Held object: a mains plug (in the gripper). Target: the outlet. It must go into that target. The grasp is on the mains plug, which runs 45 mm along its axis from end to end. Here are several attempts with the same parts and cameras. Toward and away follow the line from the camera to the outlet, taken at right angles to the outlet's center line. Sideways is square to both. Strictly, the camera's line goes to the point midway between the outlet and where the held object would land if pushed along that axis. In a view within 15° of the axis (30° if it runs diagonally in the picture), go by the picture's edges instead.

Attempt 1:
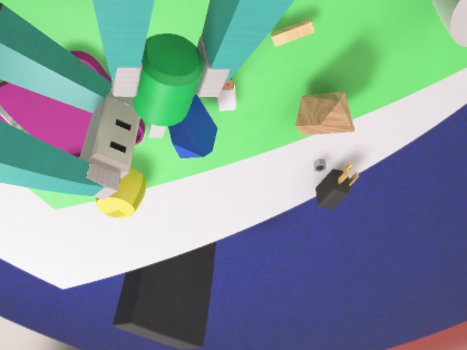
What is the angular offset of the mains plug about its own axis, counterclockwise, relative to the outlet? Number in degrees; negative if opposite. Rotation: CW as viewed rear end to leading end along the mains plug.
14

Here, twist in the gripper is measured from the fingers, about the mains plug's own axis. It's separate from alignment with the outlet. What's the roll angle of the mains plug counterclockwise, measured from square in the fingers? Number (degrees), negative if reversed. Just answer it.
0

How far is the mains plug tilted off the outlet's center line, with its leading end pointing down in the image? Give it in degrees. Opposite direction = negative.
18

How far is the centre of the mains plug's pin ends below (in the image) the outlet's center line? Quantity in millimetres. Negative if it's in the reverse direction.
6.4

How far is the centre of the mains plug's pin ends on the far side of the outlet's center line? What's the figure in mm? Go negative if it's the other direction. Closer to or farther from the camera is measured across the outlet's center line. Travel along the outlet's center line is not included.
3.4

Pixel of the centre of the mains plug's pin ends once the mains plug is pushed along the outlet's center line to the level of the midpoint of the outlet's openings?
x=134, y=141

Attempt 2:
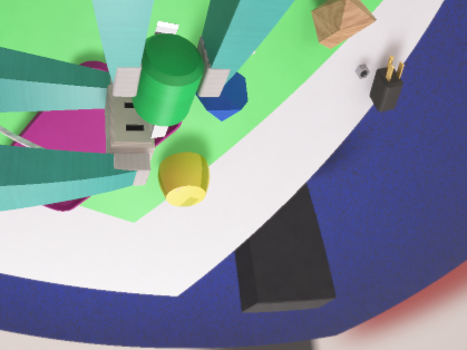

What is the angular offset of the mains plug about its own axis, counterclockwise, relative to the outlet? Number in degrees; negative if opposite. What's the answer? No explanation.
9

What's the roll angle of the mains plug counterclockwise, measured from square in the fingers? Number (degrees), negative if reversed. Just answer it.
9

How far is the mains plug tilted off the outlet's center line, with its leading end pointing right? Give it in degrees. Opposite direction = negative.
1

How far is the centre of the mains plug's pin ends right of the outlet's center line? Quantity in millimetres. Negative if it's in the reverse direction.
9.6

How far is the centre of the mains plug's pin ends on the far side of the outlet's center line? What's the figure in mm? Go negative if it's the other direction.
-5.4

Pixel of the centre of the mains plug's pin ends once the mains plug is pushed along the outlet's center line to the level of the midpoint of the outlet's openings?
x=151, y=130

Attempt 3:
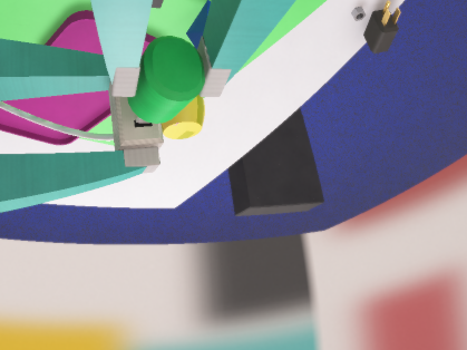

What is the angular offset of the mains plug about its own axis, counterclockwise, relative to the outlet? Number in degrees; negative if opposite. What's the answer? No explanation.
-5

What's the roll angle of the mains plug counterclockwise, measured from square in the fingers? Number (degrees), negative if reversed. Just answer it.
0

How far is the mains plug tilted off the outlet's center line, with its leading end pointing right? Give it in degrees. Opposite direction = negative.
-7

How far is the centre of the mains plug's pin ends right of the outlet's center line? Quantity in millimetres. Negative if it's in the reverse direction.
-0.1

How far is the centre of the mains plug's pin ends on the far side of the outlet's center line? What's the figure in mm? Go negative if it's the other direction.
-0.5

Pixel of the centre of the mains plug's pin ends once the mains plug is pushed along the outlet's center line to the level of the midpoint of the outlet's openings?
x=140, y=110
